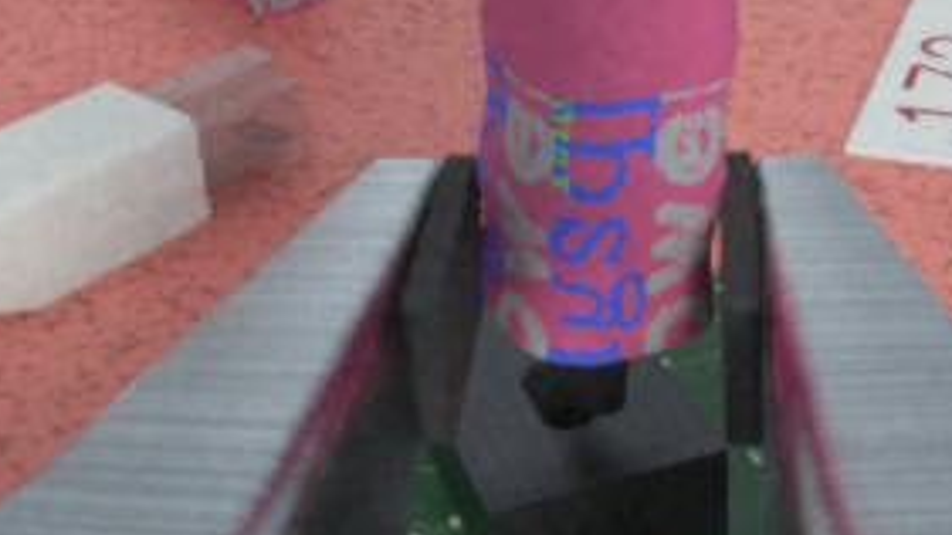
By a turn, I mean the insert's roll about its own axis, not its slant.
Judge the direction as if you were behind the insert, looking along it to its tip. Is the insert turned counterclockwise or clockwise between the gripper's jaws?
counterclockwise

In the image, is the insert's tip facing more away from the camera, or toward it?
away

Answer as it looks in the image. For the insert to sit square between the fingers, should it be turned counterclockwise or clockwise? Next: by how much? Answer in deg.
clockwise, 30°

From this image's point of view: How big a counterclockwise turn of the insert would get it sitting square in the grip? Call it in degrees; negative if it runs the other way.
-30
